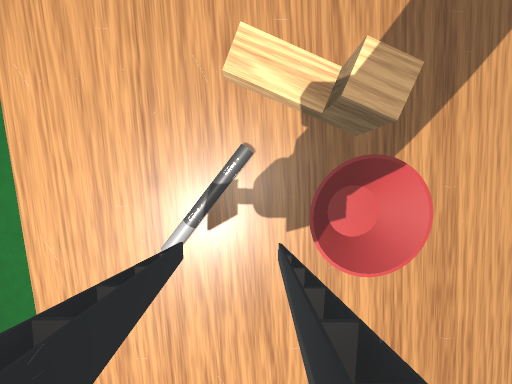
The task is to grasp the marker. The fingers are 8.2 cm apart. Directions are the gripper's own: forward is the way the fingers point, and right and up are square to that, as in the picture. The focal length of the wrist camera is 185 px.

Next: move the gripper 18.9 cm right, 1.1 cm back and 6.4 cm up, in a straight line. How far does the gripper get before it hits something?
All the way
